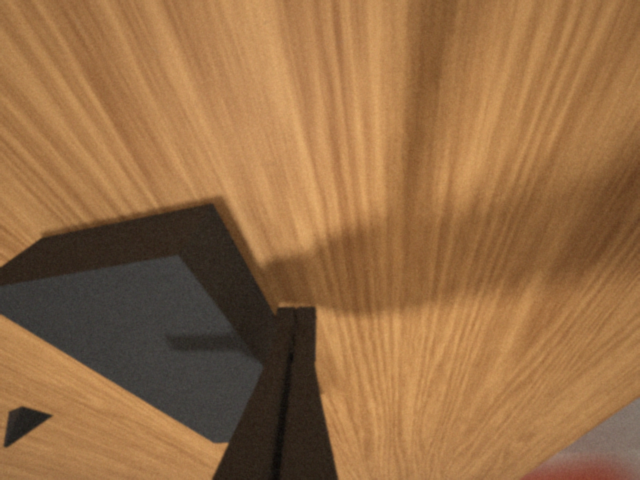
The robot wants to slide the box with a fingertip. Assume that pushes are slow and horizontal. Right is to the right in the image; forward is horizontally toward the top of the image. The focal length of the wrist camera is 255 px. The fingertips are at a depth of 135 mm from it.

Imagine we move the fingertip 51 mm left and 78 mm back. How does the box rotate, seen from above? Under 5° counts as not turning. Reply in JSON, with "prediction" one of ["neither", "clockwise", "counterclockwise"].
{"prediction": "clockwise"}

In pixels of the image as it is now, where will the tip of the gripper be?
(231, 377)
